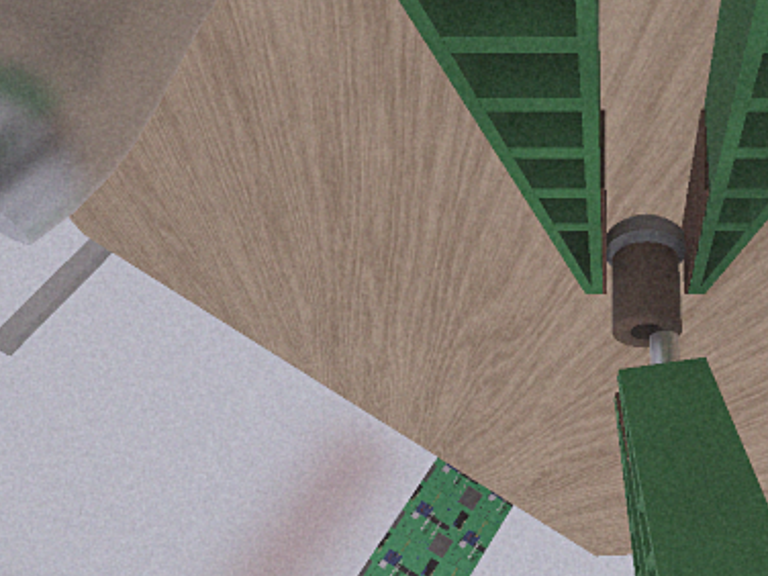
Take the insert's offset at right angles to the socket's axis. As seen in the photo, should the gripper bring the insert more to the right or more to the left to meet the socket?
It should bring it more to the left.
